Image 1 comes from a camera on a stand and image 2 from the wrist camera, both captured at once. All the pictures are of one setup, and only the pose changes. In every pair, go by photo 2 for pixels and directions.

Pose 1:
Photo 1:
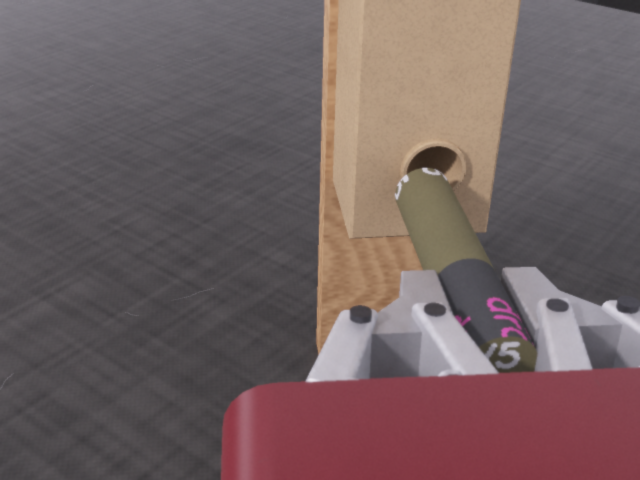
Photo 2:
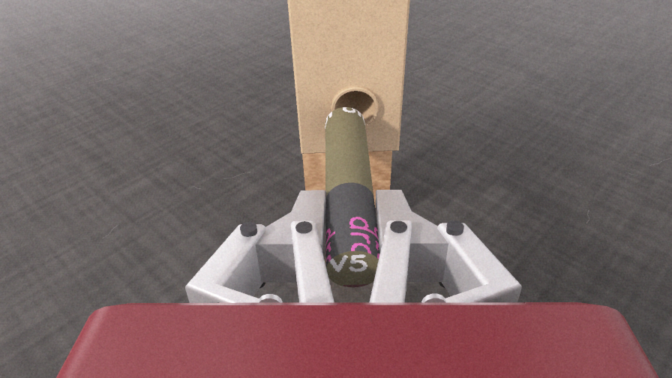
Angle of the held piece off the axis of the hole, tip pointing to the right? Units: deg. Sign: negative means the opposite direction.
0

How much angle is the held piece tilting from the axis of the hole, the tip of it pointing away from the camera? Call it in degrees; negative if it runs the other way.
0

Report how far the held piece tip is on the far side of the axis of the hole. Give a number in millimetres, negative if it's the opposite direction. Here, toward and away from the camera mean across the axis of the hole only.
3.7

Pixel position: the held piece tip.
(345, 124)

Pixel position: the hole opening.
(355, 109)

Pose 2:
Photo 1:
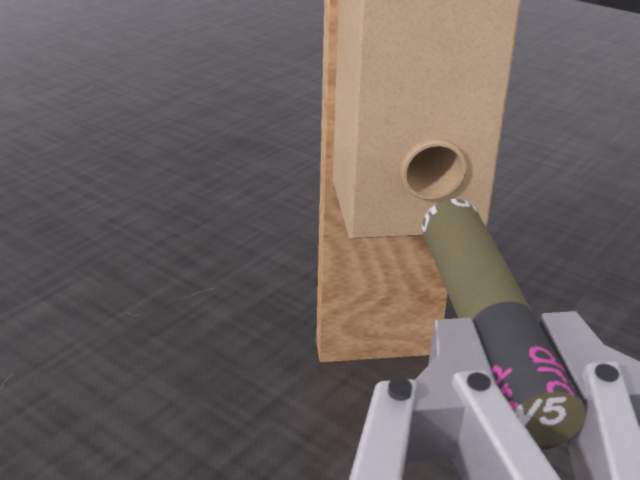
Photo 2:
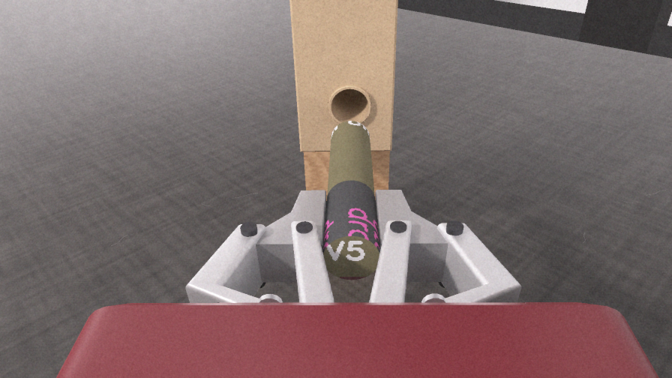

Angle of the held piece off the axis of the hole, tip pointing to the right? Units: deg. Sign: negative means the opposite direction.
0

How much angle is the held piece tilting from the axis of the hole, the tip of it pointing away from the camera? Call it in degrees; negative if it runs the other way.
0

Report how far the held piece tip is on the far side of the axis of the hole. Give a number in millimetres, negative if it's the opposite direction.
5.2

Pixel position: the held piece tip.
(350, 138)

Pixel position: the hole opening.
(349, 106)

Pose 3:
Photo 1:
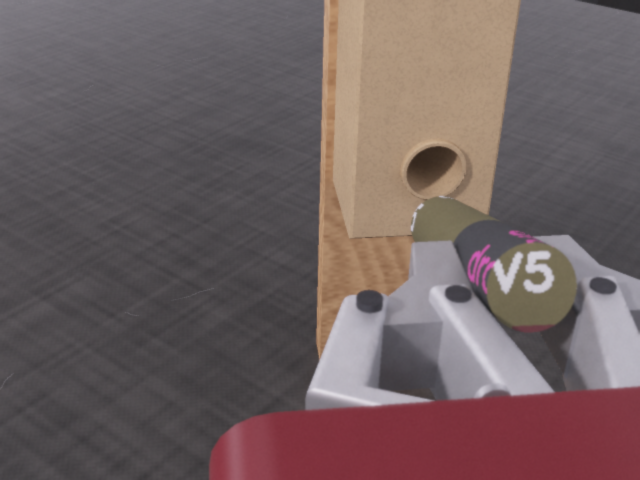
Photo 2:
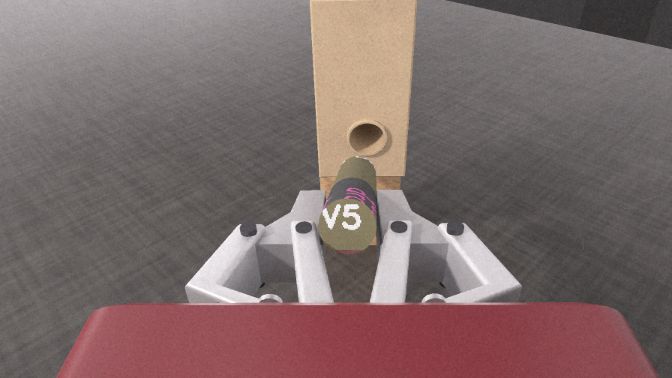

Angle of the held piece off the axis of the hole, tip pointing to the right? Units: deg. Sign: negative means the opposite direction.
2

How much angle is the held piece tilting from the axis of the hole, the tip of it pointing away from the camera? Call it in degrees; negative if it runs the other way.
24

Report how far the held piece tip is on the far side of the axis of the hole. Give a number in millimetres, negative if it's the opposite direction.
0.9

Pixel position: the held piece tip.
(357, 174)

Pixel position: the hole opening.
(366, 139)

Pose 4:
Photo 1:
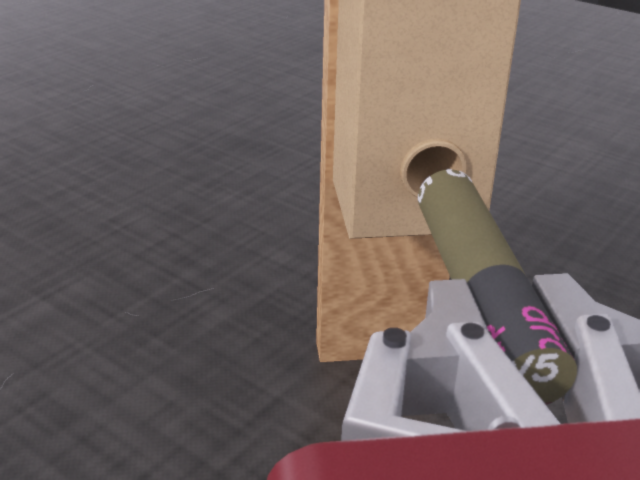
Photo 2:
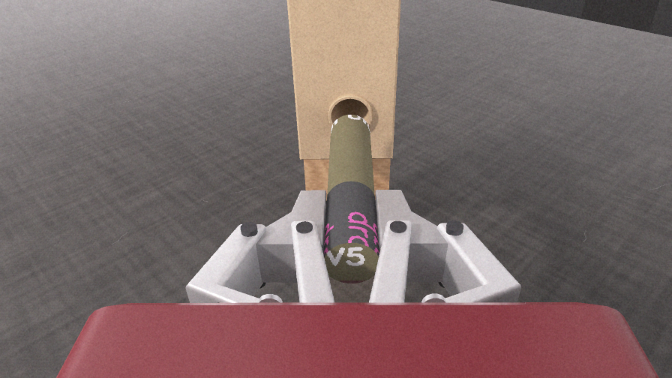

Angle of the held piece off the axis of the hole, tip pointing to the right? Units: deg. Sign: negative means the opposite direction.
0

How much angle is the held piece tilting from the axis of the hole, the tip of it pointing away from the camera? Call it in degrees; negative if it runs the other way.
0

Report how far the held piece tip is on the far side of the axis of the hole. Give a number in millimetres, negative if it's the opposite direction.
0.0

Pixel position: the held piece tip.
(350, 132)

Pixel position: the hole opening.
(350, 116)
